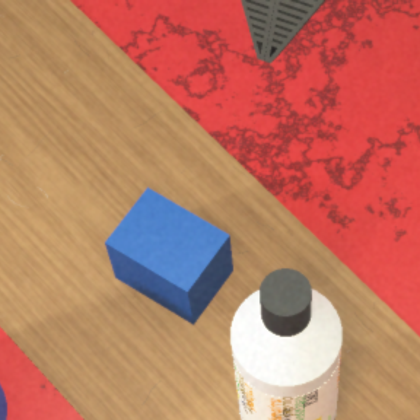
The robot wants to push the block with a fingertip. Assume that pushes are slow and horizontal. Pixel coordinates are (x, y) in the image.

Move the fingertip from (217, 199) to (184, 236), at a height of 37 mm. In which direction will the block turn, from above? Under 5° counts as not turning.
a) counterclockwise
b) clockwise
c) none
c
